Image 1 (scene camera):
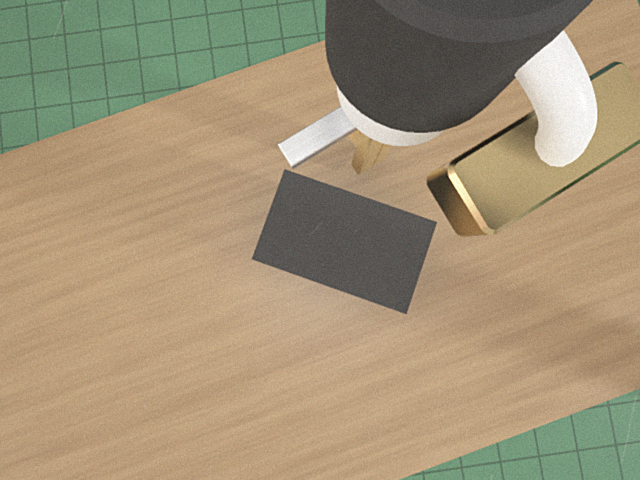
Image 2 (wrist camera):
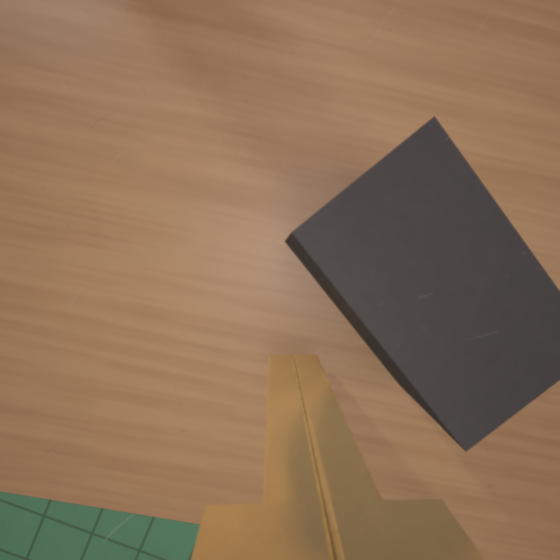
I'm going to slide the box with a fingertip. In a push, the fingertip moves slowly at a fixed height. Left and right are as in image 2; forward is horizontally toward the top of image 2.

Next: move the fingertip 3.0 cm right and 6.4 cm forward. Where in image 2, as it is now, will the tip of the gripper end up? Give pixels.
(354, 236)

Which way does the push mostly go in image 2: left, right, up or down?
up

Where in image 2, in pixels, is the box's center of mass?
(411, 284)

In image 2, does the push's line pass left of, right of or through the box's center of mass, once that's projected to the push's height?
Left of it

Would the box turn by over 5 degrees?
Yes.
